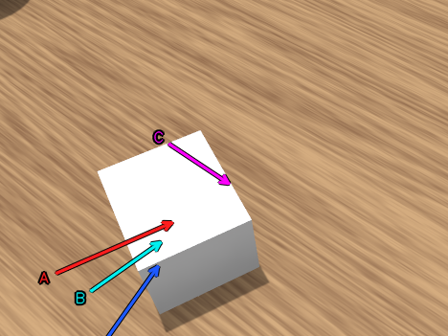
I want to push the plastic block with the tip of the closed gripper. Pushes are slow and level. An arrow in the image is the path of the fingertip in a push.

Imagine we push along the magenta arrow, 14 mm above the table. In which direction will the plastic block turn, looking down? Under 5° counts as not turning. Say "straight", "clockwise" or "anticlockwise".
clockwise
